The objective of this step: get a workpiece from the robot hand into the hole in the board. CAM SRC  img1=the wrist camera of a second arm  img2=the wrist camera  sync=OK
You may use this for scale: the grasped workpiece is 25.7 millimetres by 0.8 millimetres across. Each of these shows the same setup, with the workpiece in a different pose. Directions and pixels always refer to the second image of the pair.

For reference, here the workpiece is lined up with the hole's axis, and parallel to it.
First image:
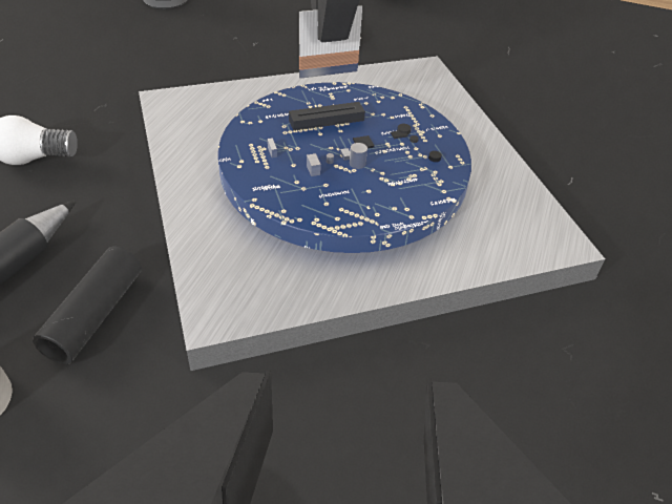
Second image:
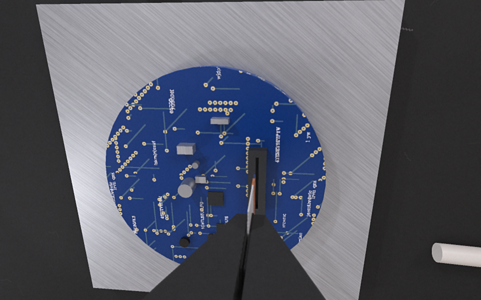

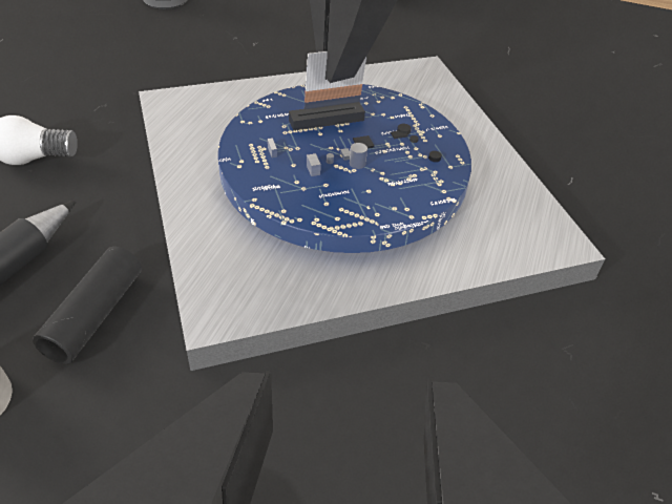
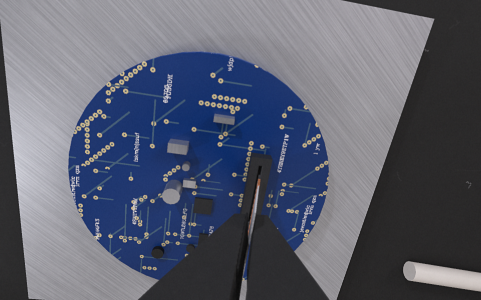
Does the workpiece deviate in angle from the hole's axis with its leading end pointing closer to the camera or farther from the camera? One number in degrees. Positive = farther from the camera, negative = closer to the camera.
+2.8
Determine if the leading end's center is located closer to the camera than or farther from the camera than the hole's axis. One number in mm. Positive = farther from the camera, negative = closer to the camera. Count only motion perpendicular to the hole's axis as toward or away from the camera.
+2
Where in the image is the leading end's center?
(254, 203)
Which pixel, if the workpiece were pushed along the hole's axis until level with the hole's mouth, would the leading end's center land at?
(253, 200)

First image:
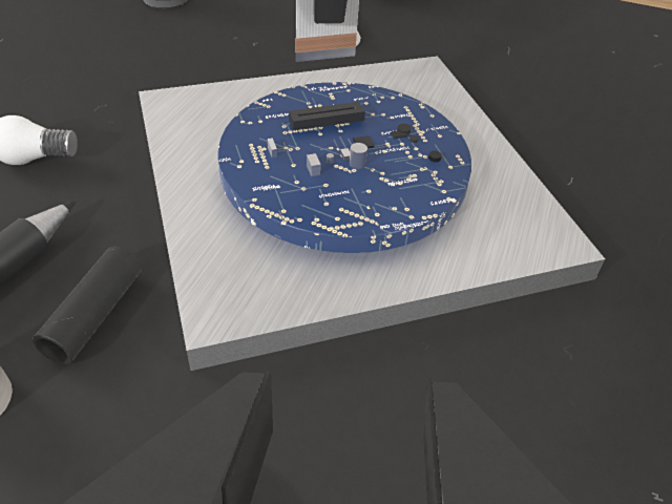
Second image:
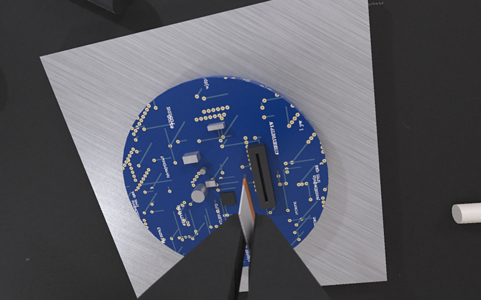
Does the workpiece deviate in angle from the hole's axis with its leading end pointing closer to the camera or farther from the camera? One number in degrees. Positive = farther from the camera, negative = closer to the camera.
-0.2
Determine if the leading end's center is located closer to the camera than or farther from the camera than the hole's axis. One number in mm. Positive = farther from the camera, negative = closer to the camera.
-2
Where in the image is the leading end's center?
(252, 202)
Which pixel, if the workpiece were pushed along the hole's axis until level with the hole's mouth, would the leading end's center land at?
(257, 175)

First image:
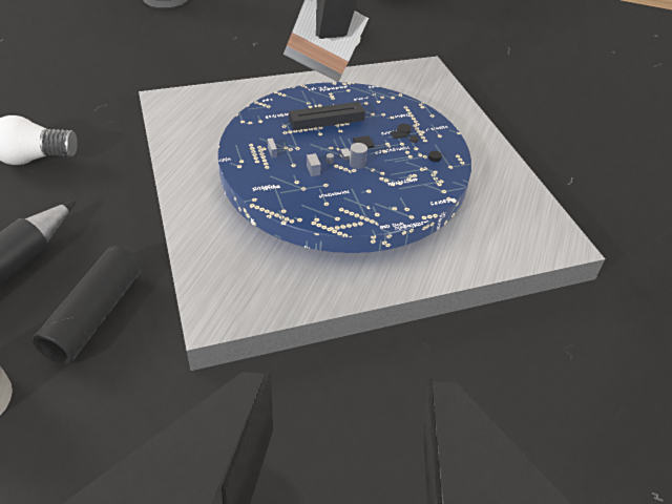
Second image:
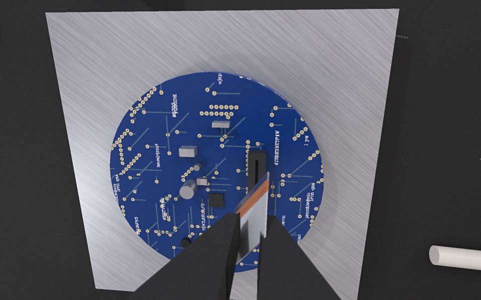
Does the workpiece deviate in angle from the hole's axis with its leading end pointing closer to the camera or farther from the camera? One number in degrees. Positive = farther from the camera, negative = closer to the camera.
-21.7
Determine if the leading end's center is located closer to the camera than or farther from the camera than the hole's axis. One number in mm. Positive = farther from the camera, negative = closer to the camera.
-8
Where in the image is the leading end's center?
(250, 191)
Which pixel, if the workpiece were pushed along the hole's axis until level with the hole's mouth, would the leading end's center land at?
(255, 170)

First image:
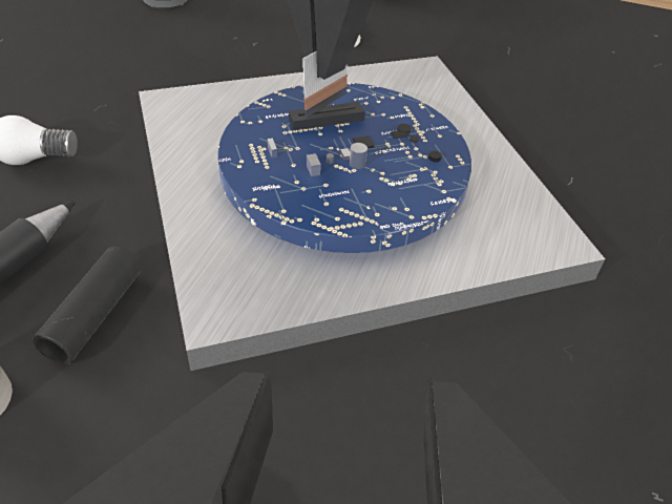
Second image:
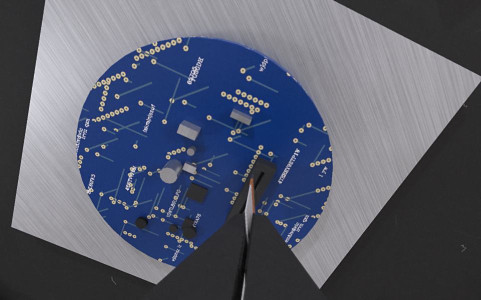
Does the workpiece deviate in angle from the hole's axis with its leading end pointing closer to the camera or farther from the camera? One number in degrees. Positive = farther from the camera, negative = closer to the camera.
+3.8
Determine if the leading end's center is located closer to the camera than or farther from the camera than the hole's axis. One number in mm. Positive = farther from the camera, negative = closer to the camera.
+1
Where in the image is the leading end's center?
(254, 203)
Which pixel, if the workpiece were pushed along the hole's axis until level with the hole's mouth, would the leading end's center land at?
(254, 201)

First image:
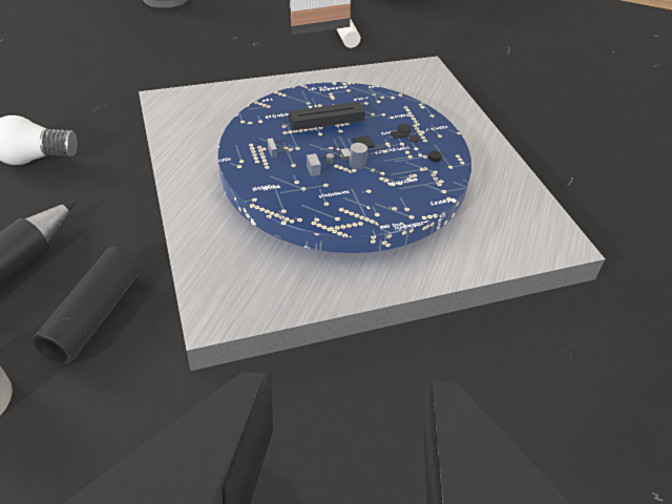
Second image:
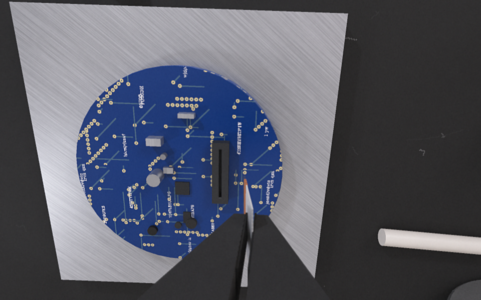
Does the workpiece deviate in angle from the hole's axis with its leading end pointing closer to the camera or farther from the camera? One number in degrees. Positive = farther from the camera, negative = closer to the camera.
+2.4
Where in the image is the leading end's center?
(244, 204)
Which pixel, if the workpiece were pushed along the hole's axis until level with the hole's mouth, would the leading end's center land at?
(245, 175)
